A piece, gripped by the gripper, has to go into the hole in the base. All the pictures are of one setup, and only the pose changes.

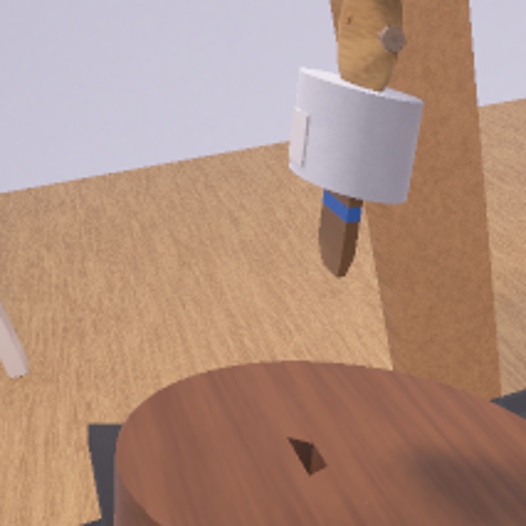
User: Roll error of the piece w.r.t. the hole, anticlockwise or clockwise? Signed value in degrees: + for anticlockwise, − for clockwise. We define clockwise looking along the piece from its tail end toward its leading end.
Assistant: 0.0

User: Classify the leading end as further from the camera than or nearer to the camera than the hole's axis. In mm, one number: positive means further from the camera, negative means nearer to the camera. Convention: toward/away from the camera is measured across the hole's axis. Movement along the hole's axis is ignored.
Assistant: 0

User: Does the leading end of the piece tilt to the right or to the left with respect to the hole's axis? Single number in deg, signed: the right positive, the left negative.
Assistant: 0.0

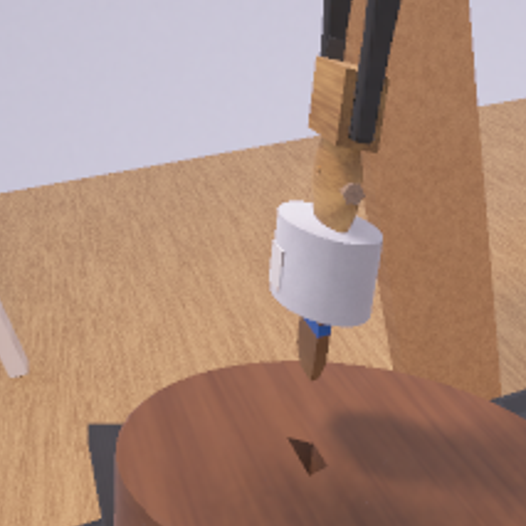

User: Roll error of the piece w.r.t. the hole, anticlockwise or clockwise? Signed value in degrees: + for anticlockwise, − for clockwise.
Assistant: -1.9

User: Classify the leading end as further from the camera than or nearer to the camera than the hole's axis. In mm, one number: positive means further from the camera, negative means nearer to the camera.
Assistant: 17

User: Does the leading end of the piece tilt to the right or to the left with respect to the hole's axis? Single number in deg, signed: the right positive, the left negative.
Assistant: 0.0

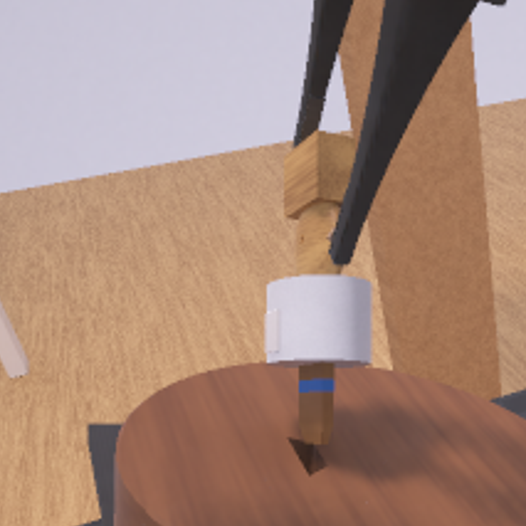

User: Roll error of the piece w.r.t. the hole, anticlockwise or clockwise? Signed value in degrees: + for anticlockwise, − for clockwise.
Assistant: 2.0

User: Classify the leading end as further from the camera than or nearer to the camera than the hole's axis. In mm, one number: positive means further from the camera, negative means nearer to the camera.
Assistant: 1

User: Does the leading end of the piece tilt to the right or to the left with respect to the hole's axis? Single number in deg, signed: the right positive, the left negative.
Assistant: 7.7

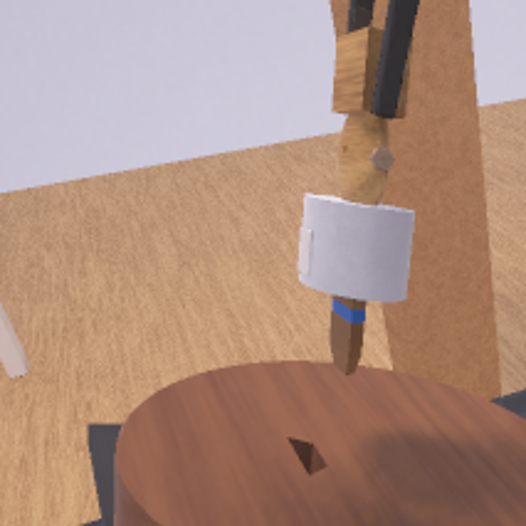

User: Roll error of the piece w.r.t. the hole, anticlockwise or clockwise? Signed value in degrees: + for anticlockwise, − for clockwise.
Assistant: -3.6

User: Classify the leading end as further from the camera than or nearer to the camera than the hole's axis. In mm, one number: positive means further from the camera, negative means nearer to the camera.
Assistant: 2

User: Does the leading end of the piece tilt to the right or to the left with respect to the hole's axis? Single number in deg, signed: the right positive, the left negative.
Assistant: 3.6

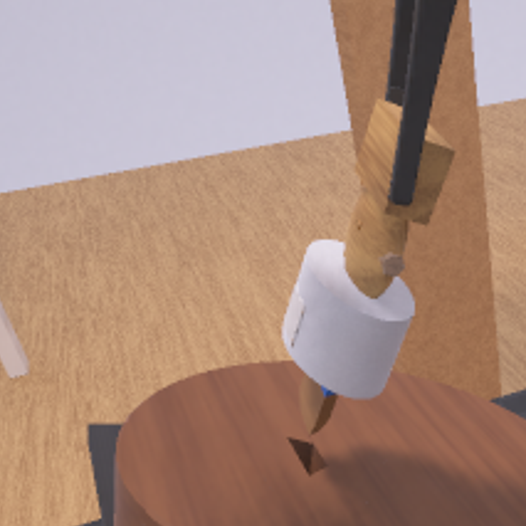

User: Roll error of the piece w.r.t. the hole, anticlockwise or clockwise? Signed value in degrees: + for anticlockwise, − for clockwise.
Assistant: -3.2

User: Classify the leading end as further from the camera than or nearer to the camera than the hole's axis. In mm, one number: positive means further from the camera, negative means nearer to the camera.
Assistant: -5

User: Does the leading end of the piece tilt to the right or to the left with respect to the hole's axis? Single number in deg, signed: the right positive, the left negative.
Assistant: -9.6

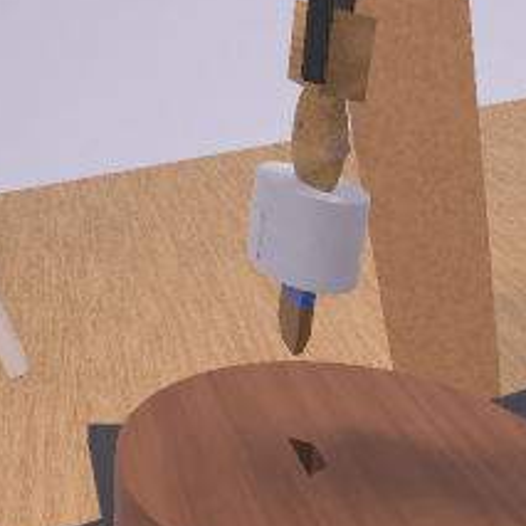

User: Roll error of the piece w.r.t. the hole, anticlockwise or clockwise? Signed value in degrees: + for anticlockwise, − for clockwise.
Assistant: -0.3

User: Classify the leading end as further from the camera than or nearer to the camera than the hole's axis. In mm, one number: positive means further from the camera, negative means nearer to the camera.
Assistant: 5

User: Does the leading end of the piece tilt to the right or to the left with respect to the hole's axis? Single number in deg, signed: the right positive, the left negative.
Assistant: 0.0

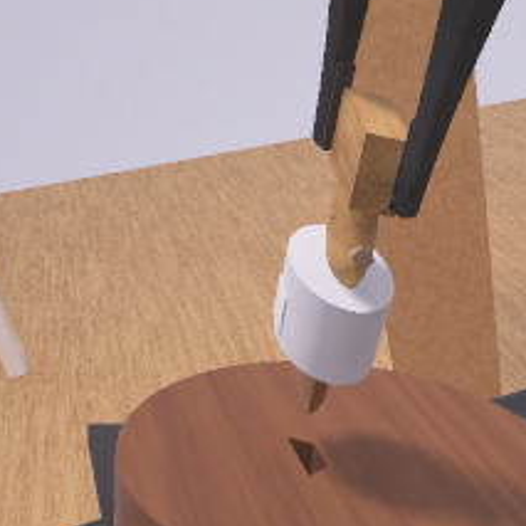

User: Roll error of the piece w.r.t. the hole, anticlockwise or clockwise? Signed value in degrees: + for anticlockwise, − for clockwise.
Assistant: -6.3

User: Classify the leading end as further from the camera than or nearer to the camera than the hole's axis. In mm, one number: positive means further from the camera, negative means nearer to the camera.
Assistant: 7

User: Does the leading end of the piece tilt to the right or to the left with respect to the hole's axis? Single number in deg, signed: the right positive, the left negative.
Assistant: -4.6

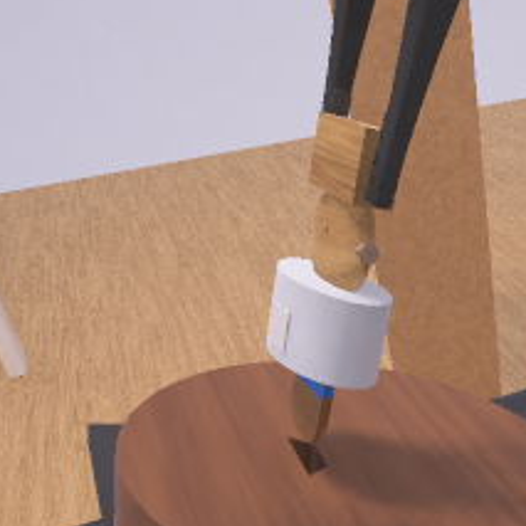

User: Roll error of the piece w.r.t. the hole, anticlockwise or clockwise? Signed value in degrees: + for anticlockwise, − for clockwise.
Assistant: 5.5

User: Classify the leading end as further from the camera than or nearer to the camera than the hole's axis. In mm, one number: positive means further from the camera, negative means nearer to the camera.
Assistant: -1

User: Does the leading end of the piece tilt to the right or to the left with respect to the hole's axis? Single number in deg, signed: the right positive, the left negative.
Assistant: -1.7
